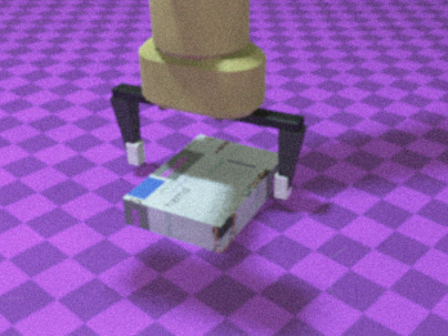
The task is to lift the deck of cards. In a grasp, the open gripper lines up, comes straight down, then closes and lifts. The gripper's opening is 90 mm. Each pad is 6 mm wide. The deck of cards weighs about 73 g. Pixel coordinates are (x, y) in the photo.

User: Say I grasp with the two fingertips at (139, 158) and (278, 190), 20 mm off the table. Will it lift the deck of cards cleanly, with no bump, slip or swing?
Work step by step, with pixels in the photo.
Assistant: Way in: clear.
Between the pads: nothing. They close 3 mm short of it.
Answer: No.
